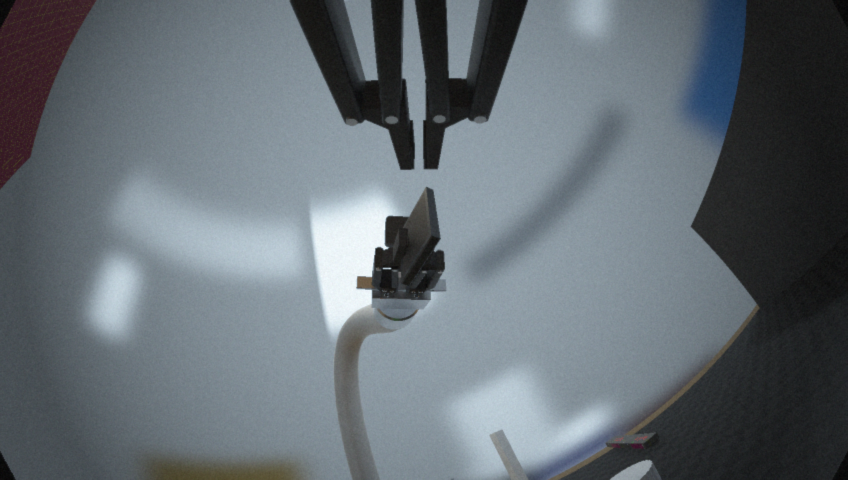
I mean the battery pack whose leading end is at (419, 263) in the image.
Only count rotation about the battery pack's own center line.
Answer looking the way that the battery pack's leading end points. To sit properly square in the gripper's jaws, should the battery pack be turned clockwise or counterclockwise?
Clockwise
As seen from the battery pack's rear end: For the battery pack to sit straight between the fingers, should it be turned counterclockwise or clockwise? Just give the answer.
Clockwise
